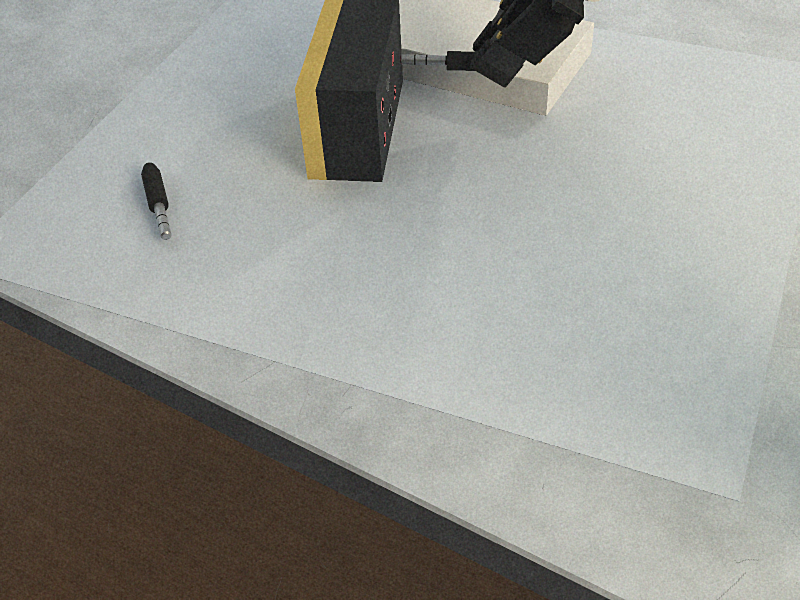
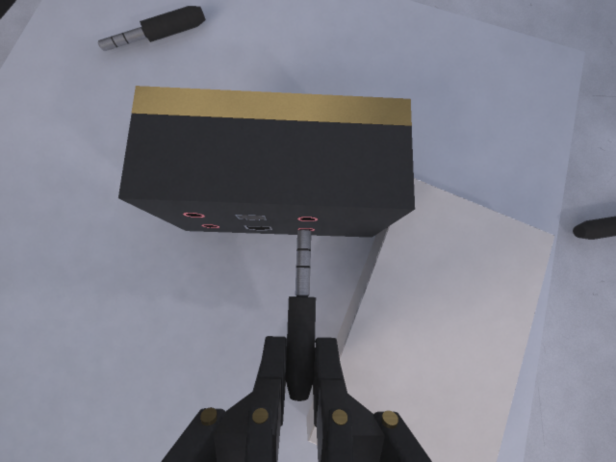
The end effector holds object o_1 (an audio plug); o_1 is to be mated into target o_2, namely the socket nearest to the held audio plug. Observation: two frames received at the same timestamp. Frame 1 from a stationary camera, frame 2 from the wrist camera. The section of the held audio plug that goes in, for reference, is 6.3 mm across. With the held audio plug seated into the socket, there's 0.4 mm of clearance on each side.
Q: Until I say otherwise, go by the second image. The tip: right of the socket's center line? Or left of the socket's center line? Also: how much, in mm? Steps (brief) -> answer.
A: Tip at (304, 229), socket at (307, 219)
Gap along the axis ≈ 5.0 mm
Pushed straight in, it lands at (304, 218)
Its miss has a component of 3.0 px left
Scale that way ≈ 2.18 px/mm
Offset = 3.0 / 2.18 = 1.4 mm
=> left, 1.4 mm
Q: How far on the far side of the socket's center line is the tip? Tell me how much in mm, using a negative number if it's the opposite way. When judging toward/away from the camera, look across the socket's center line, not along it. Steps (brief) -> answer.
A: The second image: tip at (304, 229), socket at (307, 219)
The first image: tip at (400, 59), socket at (392, 58)
Let g be the gap along the axis, d the offset away from the second image's camera, and s the offset to the right in the second image
s ≈ -1.4 mm
In the second image it looks 4.7 mm out along the axis: 0.97 g + 0.23 d = 4.7
In the first image it looks 0.3 mm across the axis (down is positive): 0.84 d - 0.55 s = 0.3
Solving: g = 5.0 mm, d = -0.6 mm
=> -0.6
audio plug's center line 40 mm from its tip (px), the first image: (462, 61)
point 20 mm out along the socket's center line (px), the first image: (423, 59)
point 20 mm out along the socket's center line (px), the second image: (306, 262)
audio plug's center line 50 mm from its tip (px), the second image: (300, 345)
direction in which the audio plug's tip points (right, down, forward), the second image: [0.03, -0.98, 0.19]
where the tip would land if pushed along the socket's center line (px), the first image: (392, 59)
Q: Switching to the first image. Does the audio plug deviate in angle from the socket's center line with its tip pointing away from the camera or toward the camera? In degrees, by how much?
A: 0 deg
